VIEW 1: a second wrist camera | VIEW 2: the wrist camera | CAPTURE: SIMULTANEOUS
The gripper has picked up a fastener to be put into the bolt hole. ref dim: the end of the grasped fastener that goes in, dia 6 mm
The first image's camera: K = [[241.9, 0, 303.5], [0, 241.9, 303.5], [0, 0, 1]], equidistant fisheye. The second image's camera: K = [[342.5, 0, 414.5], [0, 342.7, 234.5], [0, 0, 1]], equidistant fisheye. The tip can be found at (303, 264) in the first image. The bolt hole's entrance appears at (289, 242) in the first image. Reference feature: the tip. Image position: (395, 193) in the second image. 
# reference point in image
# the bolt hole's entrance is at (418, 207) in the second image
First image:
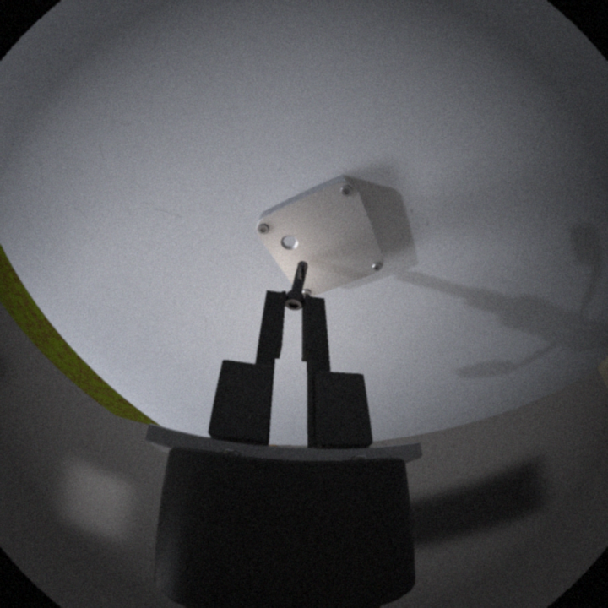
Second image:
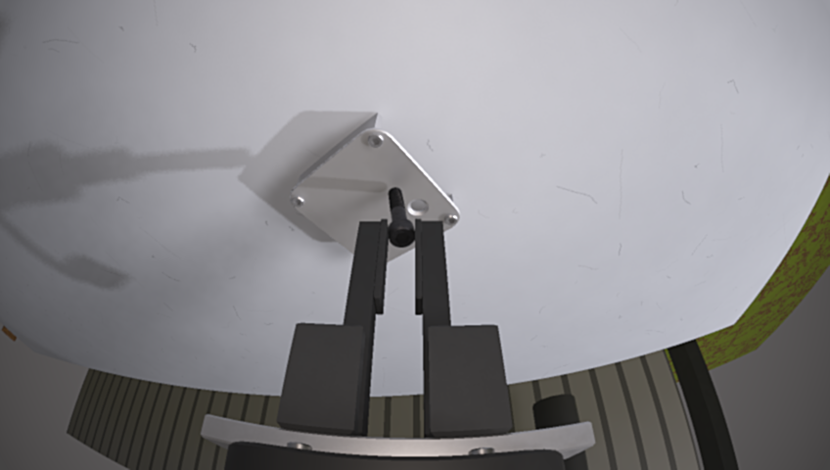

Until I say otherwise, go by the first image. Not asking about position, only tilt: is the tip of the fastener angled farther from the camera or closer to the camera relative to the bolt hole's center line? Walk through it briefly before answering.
Tip at (303, 264)
30 mm back along its center line: (293, 304)
If it were straight, that would be at (302, 300)
The difference has a component of 4.2 px farther from the camera
At about 1.51 px/mm, that's 4.2 / 1.51 = 2.8 mm
Its rear end leans asin(2.8 / 30) = 5° that way, so its tip points closer to the camera
Answer: closer

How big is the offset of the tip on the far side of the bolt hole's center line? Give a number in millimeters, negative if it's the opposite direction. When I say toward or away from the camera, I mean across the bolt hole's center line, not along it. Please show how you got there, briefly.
The first image: tip at (303, 264), bolt hole at (289, 242)
The second image: tip at (395, 193), bolt hole at (418, 207)
Let g be the gap along the axis, d the offset away from the first image's camera, and s the offset to the right in the first image
s ≈ 8.2 mm
In the first image it looks 11.8 mm out along the axis: 0.49 g + 0.87 d - 0.05 s = 11.8
In the second image it looks -6.1 mm out along the axis: 0.63 g - 0.77 d + 0.09 s = -6.1
Solving: g = 3.7 mm, d = 11.9 mm
Answer: 11.9

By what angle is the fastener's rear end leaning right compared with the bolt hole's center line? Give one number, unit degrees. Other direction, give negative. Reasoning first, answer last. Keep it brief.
Tip at (303, 264)
30 mm back along its center line: (293, 304)
If it were straight, that would be at (302, 300)
The difference has a component of 9.0 px left
At about 2.09 px/mm, that's 9.0 / 2.09 = 4.3 mm
Its rear end leans asin(4.3 / 30) = 8° that way, so its tip points right
Answer: -8
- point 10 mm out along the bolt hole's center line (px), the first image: (288, 251)
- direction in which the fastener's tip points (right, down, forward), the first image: [0.15, -0.74, 0.65]
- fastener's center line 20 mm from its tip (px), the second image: (399, 220)
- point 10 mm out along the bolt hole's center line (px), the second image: (418, 222)
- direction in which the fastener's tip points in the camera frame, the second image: [-0.13, -0.61, 0.79]
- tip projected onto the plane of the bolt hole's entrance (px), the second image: (395, 187)
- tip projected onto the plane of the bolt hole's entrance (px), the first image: (303, 261)

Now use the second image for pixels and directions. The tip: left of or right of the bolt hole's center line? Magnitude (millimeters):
10.1 mm left

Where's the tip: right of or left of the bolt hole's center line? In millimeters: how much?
10.1 mm left
